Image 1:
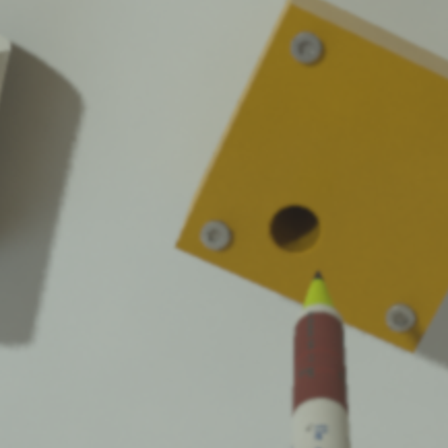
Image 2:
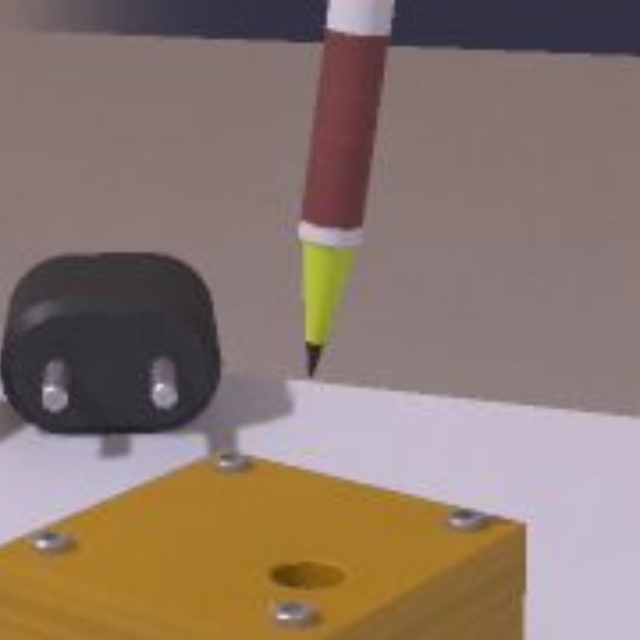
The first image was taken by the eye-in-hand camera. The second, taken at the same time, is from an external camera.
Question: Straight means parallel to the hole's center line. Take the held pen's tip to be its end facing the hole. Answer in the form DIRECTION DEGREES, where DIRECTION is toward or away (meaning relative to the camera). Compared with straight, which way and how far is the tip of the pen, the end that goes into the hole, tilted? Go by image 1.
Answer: toward 8

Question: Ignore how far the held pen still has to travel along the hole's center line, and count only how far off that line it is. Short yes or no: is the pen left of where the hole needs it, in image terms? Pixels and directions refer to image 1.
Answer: No

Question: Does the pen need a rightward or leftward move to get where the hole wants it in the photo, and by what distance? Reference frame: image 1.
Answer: Leftward, 3.7 mm

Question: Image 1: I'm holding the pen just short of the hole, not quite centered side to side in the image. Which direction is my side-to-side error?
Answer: Rightward.
